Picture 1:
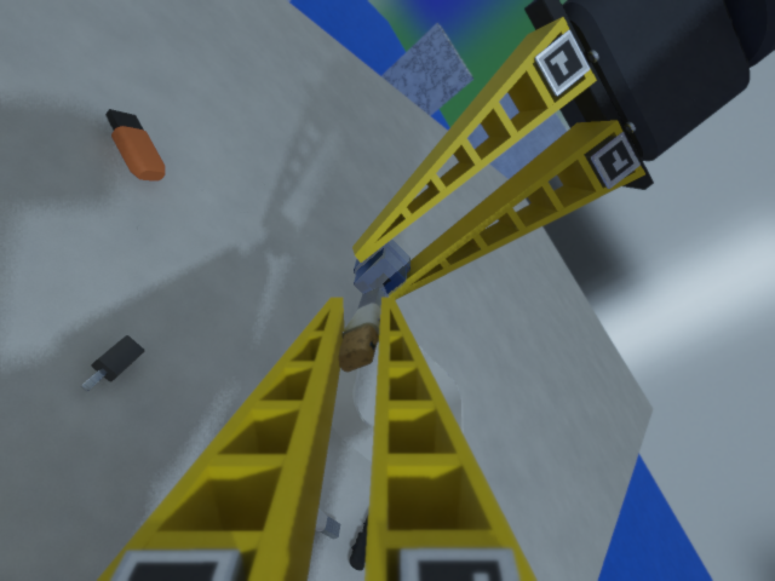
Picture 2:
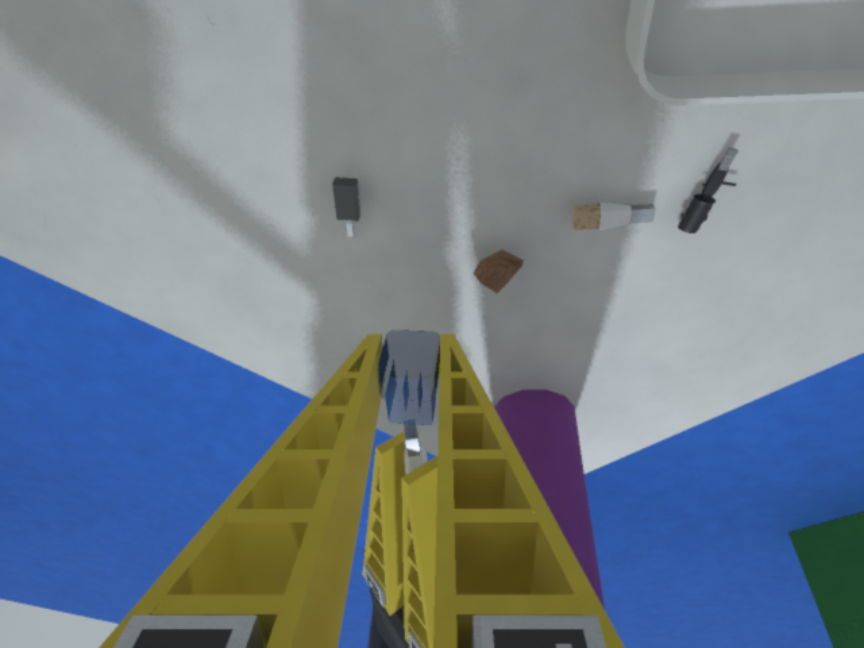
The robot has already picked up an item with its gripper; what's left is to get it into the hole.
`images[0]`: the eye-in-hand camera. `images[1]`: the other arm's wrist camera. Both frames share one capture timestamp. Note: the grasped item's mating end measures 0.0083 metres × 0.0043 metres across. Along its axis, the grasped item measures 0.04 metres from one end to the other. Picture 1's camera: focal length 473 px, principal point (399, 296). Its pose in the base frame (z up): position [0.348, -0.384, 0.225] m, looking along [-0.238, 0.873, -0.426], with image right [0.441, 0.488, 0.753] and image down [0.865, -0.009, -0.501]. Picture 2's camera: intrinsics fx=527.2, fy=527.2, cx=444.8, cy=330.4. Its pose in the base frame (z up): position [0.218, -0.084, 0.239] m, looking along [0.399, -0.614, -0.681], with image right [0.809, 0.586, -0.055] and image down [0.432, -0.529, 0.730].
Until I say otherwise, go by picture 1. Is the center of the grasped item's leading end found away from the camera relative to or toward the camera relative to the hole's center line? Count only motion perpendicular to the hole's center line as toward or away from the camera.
Toward
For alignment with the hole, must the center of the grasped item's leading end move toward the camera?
No
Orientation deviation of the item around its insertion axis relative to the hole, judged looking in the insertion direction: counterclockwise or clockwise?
clockwise
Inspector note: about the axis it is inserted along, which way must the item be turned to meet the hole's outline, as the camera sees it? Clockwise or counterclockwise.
counterclockwise
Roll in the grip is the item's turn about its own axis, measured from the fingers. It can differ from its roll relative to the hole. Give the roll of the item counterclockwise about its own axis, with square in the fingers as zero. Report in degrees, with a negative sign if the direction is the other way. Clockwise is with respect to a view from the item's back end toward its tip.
31
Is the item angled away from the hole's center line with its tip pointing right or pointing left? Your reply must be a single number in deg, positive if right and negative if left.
4
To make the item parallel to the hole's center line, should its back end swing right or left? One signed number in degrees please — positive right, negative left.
4
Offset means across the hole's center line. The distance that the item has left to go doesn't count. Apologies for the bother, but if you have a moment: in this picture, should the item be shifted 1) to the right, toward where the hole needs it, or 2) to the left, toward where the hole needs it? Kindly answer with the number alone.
1
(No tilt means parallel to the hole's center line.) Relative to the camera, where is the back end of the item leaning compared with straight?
Away from the camera
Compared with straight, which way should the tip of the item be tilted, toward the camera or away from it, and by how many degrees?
Away from the camera, 6°
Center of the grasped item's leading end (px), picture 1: (374, 294)
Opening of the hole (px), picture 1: (379, 283)
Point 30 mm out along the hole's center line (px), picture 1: (374, 319)
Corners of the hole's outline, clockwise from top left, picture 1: (368, 285), (383, 273), (391, 280), (376, 292)
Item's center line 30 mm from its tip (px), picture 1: (359, 341)
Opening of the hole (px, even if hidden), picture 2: (414, 403)
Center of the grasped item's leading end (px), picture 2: (410, 429)
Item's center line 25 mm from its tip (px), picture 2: (416, 463)
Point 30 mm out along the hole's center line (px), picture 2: (419, 457)
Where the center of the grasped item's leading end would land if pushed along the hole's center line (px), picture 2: (407, 403)
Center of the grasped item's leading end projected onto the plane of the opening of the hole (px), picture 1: (376, 279)
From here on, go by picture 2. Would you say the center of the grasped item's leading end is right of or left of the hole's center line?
Left
